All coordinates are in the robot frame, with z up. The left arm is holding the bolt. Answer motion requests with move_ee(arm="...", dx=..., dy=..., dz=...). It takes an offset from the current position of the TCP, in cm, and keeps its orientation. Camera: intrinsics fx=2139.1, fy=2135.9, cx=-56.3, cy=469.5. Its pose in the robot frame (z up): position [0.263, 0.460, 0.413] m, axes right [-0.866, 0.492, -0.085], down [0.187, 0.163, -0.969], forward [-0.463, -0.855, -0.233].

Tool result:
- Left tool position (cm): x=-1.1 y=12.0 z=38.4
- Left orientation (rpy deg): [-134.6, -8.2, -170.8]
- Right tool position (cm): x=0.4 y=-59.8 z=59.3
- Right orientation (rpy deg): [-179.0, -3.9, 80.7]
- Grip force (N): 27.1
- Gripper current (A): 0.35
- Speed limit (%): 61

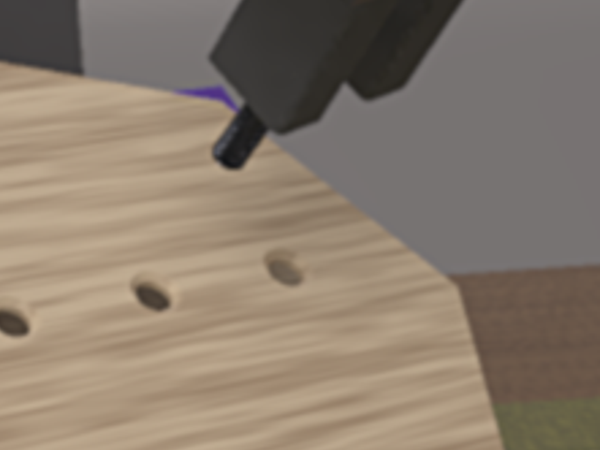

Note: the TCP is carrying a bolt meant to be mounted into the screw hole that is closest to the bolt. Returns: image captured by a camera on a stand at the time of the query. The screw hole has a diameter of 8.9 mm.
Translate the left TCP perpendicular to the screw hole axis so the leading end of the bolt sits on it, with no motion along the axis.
move_ee(arm="left", dx=0.0, dy=0.0, dz=0.0)

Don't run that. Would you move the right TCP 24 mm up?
move_ee(arm="right", dx=0.0, dy=0.0, dz=2.4)

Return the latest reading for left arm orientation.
[-134.6, -8.2, -170.8]
